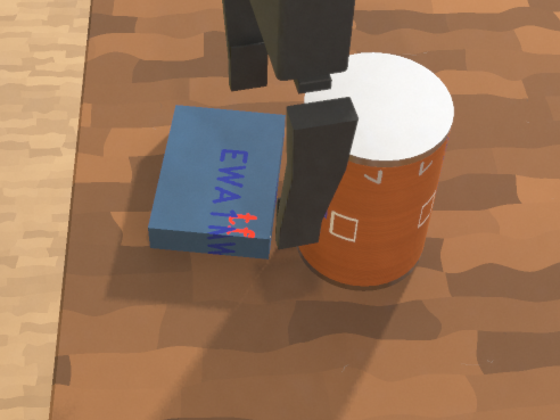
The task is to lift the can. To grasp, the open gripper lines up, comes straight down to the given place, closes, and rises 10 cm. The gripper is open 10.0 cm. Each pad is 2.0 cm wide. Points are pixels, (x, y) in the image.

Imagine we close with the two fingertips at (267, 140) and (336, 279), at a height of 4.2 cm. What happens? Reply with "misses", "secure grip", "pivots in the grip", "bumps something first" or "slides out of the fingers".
slides out of the fingers
